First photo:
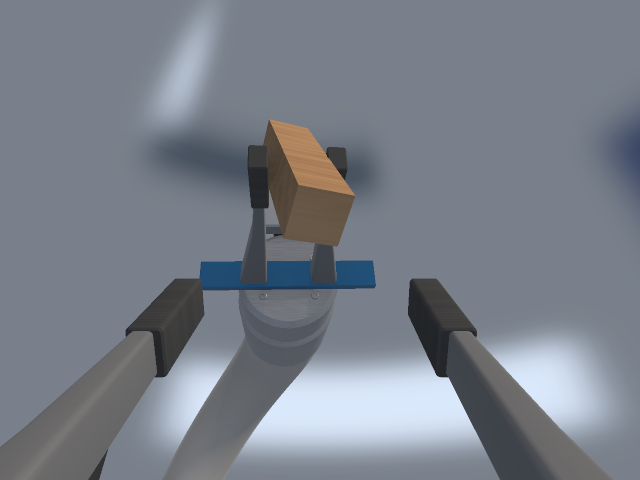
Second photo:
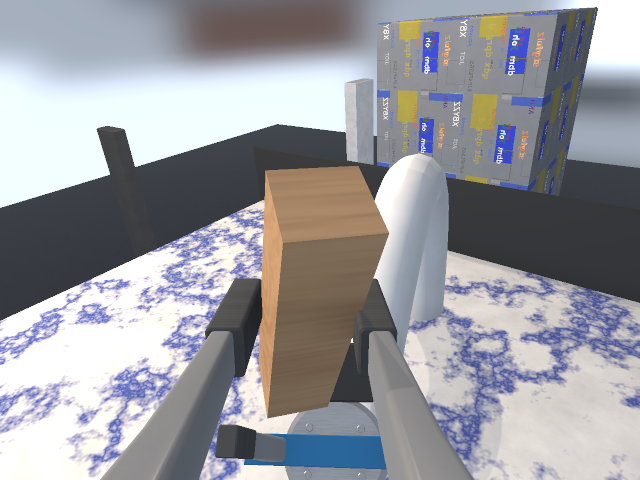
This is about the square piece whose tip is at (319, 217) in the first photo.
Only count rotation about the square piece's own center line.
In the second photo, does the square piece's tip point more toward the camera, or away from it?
Away
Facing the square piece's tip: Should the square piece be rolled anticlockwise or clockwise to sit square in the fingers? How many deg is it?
13 deg anticlockwise
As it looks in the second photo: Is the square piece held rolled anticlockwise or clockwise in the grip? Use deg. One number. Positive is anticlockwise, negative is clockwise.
13
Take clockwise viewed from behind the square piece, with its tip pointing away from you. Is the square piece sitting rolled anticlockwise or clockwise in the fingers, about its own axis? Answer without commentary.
Anticlockwise
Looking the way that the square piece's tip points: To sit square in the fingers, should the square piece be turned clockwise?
Yes
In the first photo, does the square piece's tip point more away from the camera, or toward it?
Toward
